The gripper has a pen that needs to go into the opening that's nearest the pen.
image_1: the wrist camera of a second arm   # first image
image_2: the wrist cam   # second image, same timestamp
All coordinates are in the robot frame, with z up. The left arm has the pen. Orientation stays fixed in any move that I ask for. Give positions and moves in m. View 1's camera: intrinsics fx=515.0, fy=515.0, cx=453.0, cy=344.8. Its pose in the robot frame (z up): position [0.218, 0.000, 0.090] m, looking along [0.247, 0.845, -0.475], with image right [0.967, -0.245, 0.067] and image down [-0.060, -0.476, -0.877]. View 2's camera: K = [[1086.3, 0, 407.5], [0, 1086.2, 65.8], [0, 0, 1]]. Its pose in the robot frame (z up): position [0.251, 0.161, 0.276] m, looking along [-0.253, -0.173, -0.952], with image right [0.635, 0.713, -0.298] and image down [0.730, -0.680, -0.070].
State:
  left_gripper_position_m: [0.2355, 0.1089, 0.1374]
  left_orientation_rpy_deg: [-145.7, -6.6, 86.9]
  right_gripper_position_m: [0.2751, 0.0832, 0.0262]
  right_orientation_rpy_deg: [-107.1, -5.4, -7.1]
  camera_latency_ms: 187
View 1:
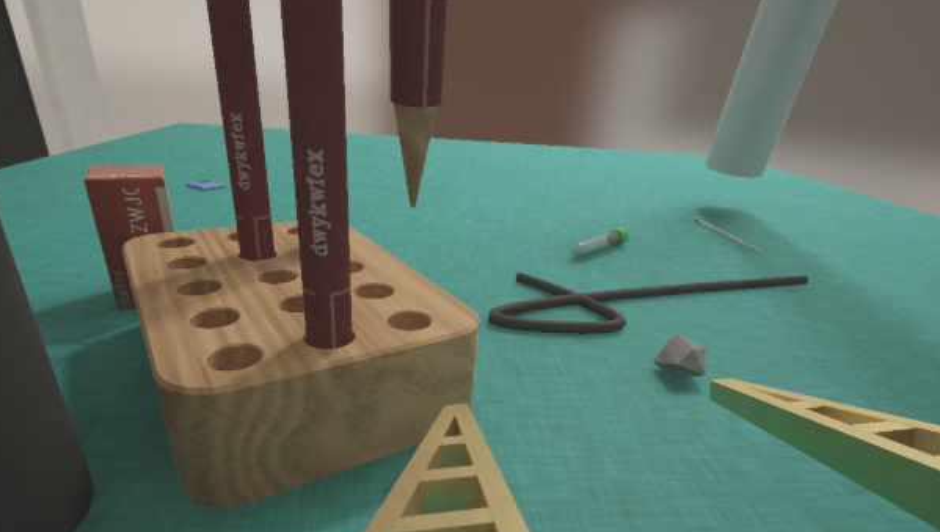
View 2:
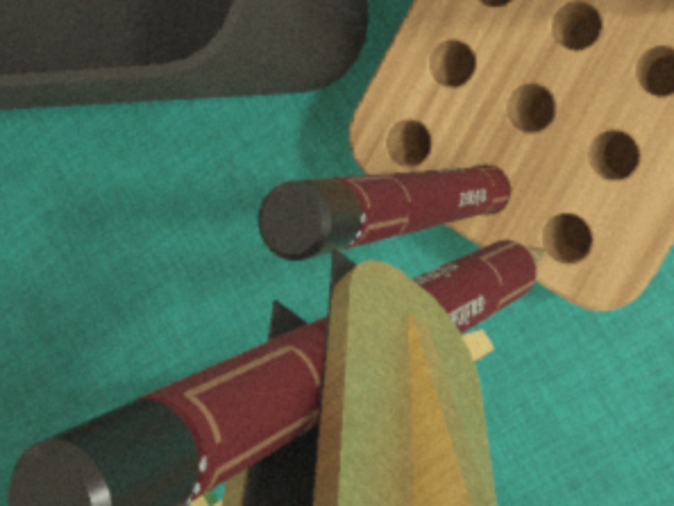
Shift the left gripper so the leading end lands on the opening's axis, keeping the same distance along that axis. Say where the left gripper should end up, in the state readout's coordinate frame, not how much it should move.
[0.2354, 0.1089, 0.1374]
